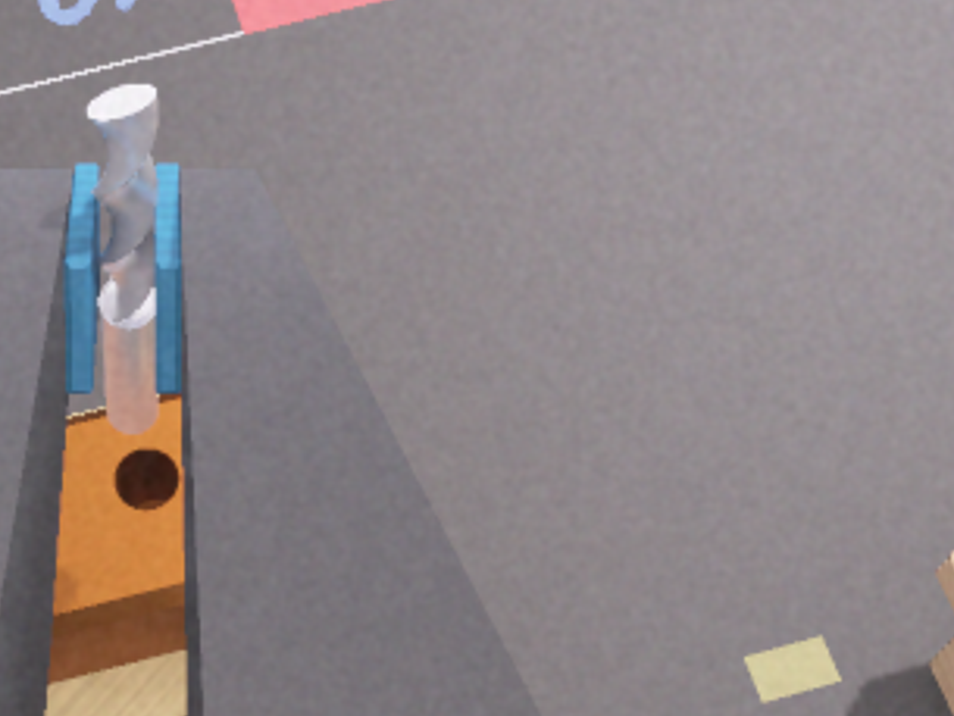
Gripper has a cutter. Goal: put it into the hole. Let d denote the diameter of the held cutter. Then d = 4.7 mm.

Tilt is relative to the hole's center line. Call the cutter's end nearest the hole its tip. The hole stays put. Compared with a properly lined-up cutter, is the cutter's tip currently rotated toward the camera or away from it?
The tip is rotated 4° away from the camera.
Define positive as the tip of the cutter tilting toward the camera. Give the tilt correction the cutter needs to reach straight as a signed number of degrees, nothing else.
4
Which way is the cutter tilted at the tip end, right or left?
Left
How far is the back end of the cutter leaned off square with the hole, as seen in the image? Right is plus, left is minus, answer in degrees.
3°
